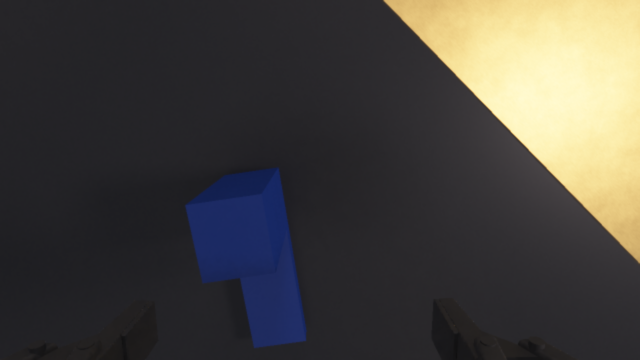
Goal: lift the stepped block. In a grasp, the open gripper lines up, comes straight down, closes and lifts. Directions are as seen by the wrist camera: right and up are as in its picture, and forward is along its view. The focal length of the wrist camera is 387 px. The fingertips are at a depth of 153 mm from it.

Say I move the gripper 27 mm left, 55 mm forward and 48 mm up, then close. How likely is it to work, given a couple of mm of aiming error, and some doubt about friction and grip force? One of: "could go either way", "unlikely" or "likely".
likely
